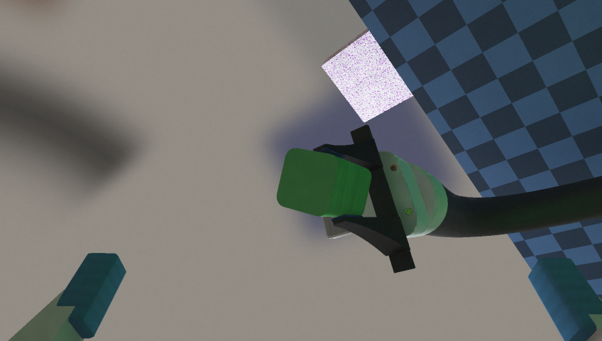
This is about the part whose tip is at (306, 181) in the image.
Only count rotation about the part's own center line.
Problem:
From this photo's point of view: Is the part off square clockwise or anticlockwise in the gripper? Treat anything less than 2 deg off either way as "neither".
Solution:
clockwise

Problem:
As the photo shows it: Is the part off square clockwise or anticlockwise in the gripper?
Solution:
clockwise

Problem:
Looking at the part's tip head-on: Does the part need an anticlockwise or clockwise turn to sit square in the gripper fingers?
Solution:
anticlockwise
